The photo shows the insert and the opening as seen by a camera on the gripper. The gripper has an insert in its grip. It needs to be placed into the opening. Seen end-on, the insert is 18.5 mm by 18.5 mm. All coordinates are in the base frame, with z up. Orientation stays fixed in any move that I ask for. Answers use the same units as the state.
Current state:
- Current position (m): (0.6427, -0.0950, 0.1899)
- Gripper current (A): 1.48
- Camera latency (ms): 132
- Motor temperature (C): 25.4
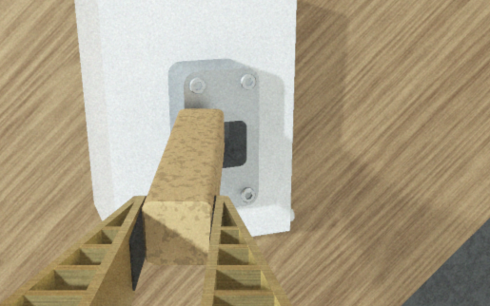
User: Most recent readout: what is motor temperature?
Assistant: 25.4 C
